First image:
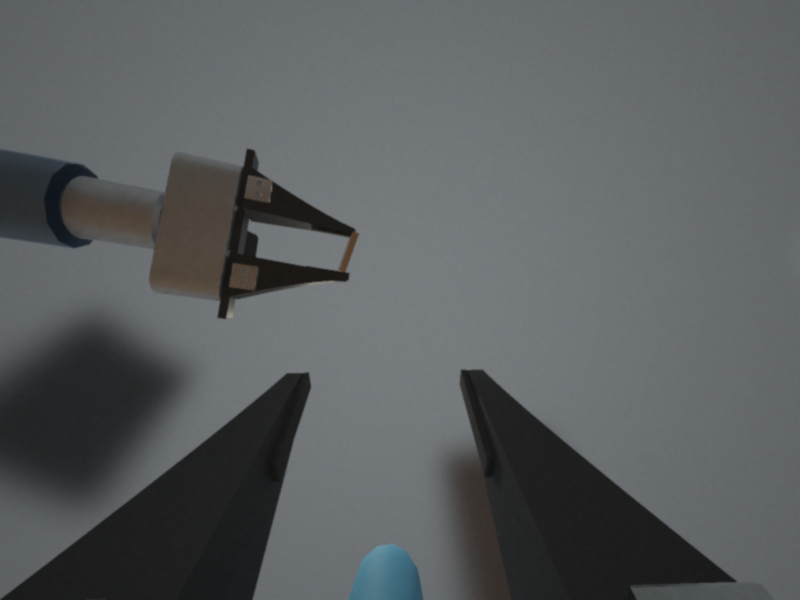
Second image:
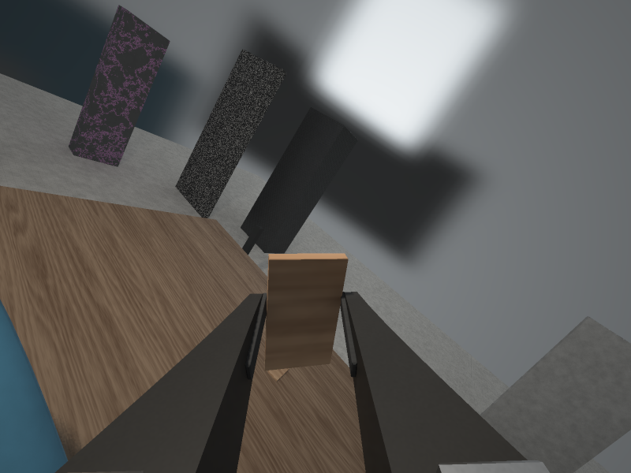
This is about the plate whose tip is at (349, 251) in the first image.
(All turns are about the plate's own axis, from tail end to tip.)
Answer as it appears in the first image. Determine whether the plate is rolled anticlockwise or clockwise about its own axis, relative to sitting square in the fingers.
clockwise
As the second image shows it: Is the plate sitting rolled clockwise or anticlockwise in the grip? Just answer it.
anticlockwise
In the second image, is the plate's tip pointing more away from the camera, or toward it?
away
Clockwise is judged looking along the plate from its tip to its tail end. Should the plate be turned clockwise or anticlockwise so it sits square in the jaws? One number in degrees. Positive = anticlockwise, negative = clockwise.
11.0
